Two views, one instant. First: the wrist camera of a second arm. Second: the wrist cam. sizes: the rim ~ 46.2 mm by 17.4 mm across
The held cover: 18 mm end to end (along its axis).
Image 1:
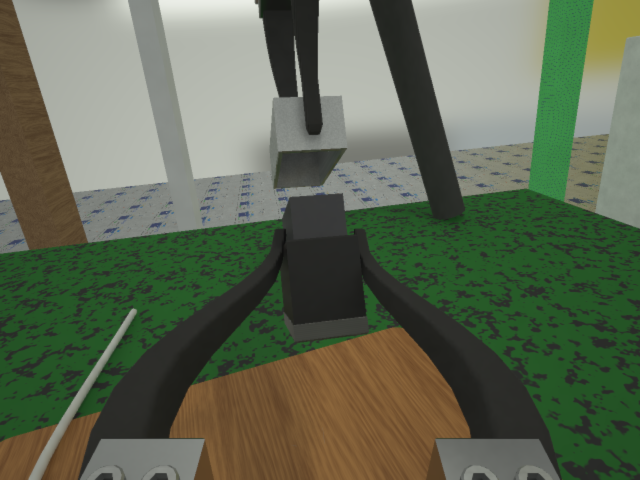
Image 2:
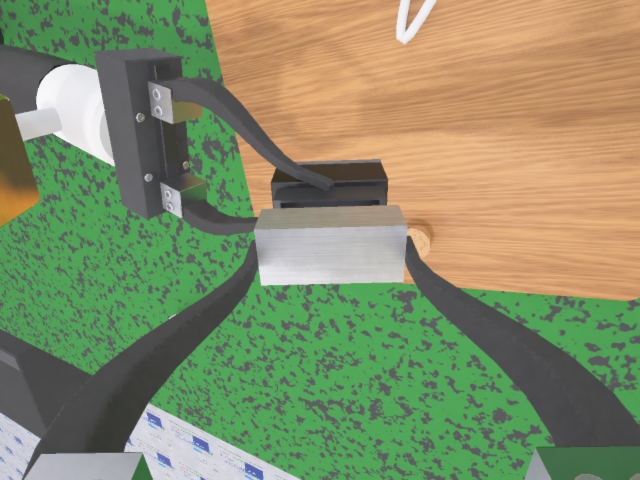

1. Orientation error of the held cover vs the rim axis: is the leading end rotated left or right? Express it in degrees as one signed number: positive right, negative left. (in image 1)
0

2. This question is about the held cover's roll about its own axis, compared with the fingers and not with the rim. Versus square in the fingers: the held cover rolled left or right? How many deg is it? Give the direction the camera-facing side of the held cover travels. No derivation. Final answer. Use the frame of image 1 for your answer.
0°

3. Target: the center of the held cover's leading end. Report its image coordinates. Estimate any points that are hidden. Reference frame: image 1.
[304, 172]

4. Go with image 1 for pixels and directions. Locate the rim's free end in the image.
[308, 207]

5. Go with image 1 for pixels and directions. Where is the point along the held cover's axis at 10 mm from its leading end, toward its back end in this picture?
[302, 146]

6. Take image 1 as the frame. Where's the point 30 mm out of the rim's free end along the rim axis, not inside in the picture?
[300, 131]

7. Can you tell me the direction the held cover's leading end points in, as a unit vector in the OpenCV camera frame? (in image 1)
[0.10, 0.99, -0.08]

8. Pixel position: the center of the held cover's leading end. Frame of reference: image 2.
[330, 233]

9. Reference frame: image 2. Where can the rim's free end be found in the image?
[330, 218]

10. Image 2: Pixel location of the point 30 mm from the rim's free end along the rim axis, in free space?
[331, 254]

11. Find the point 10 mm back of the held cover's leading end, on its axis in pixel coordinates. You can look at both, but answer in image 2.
[330, 245]

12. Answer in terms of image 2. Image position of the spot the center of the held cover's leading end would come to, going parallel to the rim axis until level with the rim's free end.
[330, 218]

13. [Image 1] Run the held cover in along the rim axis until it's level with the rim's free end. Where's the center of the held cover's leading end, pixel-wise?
[308, 207]

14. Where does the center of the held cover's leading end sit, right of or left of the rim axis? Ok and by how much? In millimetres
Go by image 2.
0.0 mm
